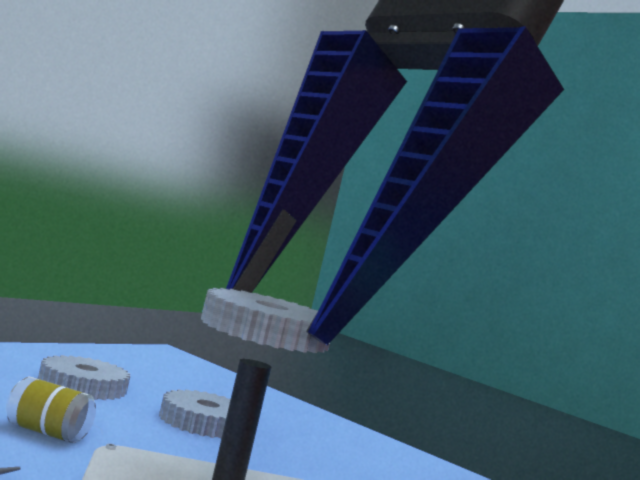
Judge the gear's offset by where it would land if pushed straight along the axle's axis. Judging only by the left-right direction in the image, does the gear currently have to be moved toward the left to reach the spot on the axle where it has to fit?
Yes

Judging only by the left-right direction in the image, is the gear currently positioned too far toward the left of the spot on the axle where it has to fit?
No
